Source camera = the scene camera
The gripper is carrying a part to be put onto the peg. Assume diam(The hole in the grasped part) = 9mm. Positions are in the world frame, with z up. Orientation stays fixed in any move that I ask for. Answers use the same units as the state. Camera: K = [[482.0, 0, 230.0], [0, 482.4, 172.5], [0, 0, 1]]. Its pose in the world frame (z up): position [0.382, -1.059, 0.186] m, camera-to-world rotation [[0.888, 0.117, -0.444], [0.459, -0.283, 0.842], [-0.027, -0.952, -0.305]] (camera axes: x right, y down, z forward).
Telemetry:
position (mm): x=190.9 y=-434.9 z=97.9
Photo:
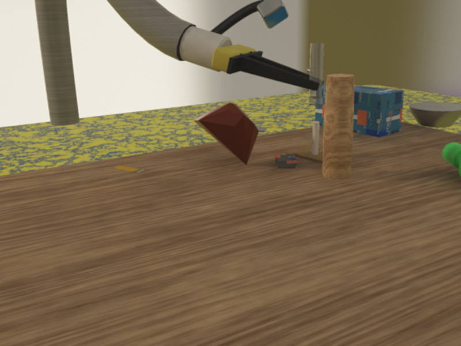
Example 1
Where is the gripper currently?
x=190.9 y=-434.9 z=97.9

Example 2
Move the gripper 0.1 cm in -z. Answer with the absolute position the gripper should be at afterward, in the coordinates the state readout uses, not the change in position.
x=190.9 y=-434.9 z=96.9
